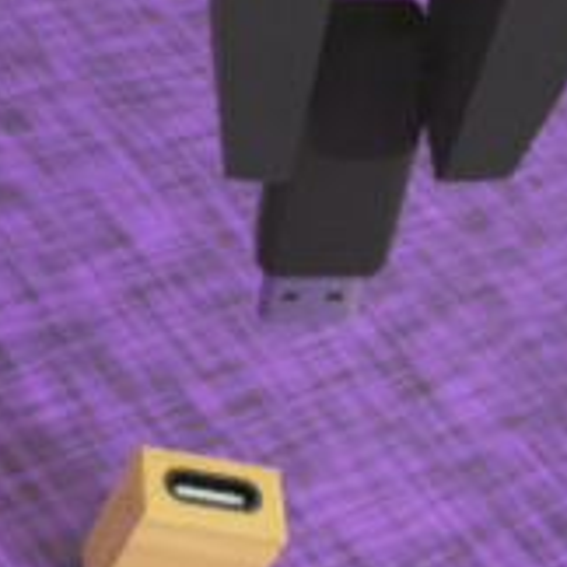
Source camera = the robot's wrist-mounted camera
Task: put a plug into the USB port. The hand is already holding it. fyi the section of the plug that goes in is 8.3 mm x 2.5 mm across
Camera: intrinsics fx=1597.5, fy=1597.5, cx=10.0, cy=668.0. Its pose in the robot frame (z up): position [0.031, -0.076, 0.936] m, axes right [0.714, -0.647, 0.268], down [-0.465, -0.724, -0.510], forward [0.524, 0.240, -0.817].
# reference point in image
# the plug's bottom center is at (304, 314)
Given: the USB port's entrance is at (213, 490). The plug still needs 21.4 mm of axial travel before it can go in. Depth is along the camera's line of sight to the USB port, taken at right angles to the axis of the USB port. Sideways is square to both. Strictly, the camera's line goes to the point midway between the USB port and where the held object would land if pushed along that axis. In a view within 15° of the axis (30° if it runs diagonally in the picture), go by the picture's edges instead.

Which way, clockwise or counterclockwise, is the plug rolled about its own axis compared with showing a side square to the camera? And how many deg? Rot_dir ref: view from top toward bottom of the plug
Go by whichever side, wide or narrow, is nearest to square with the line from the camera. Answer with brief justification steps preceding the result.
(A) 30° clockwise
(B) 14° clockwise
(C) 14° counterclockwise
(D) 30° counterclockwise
Across its bottom, its midline runs from (256, 314) to (353, 314)
Square to the camera, that would run from (257, 305) to (352, 323)
So it's rolled about 14° counterclockwise
So: C

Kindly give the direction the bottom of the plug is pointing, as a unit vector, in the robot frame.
[0.20, -0.18, -0.96]

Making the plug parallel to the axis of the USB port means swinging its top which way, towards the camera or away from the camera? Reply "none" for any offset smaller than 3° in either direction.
Away

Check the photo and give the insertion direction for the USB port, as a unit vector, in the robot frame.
[0.00, 0.00, -1.00]

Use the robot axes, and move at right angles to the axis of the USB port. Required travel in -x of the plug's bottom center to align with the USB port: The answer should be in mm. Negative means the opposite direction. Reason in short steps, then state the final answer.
Move right ≈ 1.2 mm, along [0.34, -0.94, 0.00]
Move away from the camera ≈ -2.3 mm, along [0.94, 0.34, 0.00]
x: 1.2 × 0.34 + -2.3 × 0.94 = -1.8 mm
So: 1.8

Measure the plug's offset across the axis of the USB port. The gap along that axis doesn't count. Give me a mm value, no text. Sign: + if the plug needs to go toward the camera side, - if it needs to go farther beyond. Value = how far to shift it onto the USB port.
2.3

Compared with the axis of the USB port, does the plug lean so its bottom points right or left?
Right

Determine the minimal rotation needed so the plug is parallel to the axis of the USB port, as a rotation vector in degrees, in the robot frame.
[10, 12, 0]

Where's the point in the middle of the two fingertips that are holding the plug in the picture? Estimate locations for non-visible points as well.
(352, 129)

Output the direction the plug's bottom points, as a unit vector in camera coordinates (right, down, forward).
[0.00, 0.53, 0.85]

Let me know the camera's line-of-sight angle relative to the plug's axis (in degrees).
45°

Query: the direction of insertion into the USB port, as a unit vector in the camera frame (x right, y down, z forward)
[-0.27, 0.51, 0.82]

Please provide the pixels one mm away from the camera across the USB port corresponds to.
7.6

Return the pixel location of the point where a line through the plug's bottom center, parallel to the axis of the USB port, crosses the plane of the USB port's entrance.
(211, 469)
